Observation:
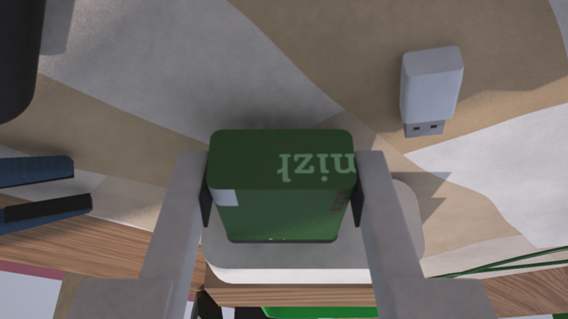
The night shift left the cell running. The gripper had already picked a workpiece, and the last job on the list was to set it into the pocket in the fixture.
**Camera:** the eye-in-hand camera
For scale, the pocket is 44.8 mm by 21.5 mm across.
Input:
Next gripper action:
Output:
It's lined up and straight, so guide it straight in.
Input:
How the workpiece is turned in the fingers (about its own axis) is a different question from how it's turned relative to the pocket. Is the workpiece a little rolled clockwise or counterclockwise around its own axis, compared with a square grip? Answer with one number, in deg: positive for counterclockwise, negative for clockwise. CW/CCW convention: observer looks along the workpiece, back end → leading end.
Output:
0
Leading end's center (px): (282, 214)
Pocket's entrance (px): (282, 217)
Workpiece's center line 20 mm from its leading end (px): (281, 194)
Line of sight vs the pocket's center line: 20°
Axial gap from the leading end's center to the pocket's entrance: 3.2 mm
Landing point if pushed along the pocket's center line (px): (282, 217)
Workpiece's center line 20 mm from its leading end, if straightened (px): (282, 194)
